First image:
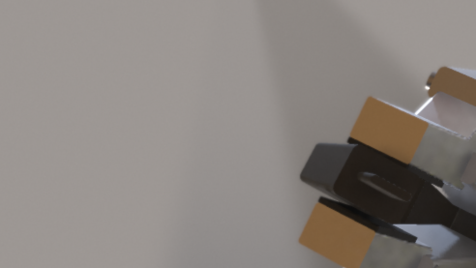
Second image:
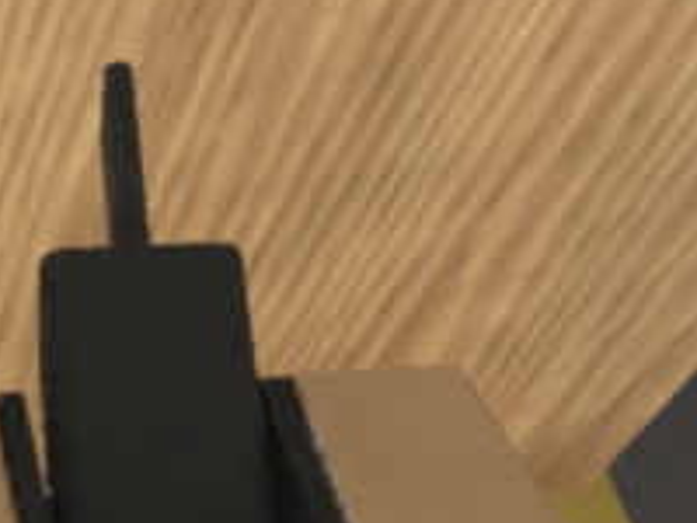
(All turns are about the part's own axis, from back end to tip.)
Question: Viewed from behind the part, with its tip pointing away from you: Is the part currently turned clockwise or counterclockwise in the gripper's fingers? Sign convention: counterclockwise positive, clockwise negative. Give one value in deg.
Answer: 3
